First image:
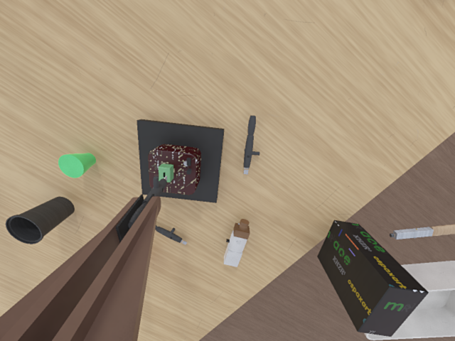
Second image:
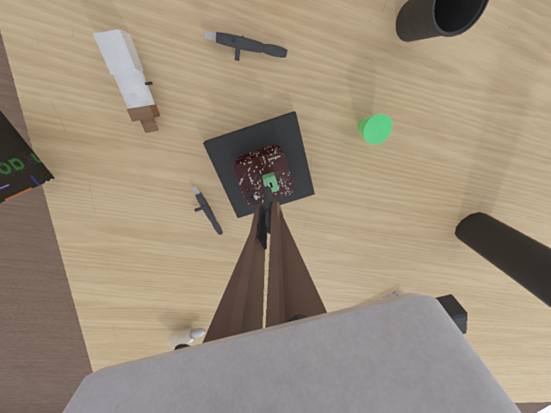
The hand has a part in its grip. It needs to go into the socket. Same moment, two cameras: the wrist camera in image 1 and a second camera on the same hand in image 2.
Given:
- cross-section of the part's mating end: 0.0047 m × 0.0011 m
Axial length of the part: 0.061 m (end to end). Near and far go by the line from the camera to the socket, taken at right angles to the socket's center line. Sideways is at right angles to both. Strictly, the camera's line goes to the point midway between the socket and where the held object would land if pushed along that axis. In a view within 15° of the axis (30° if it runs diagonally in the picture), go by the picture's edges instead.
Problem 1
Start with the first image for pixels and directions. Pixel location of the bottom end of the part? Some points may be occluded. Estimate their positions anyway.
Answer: (166, 177)
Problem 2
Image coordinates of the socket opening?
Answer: (164, 174)
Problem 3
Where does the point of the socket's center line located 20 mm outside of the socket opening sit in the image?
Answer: (154, 185)
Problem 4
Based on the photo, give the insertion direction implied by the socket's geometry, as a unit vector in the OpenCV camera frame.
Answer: [0.04, -0.35, 0.93]
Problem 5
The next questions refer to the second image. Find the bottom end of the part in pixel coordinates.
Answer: (267, 185)
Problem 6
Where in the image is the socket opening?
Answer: (271, 184)
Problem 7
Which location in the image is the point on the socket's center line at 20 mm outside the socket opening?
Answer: (273, 195)
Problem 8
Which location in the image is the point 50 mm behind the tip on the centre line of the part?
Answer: (269, 219)
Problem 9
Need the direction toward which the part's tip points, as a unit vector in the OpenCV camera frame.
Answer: [-0.05, -0.48, 0.88]
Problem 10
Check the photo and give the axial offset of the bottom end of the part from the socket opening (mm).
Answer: 2.2 mm
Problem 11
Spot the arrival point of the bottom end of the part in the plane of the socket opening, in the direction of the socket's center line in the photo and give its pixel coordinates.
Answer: (267, 184)
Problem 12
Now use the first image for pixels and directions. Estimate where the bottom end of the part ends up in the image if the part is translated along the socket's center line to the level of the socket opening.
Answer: (167, 176)
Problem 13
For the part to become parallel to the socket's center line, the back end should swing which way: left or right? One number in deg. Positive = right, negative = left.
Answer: -2.3
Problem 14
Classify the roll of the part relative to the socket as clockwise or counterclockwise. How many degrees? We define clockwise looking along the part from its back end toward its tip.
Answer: Can't tell exactly from this view: probably between 17.0 deg clockwise and 26.0 deg counterclockwise. I'd look again from closer, or from another side.
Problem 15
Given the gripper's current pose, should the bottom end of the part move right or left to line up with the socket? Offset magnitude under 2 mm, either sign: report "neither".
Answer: Left
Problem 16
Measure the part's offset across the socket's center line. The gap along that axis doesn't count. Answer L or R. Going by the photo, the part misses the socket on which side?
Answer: R
